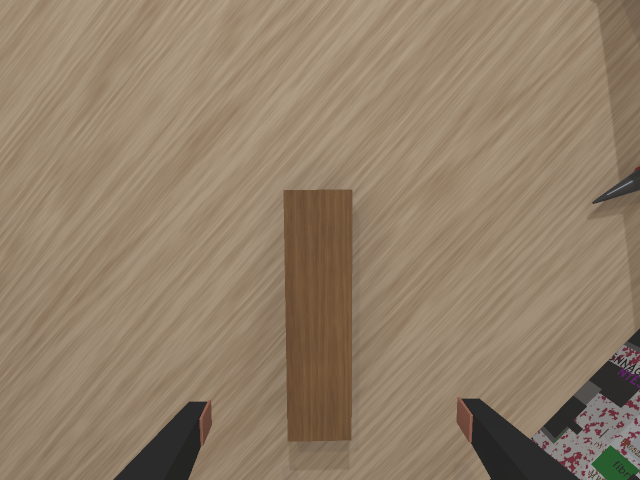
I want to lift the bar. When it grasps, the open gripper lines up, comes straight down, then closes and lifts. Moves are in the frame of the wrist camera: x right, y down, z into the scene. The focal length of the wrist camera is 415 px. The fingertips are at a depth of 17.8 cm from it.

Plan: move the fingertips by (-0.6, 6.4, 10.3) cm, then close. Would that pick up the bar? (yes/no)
no

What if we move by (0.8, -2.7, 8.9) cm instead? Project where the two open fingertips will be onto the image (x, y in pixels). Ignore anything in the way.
(261, 311) and (423, 310)

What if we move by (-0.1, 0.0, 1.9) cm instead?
(220, 395) and (442, 393)

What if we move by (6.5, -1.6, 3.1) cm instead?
(358, 354) and (565, 352)

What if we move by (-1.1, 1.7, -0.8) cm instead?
(178, 461) and (435, 457)
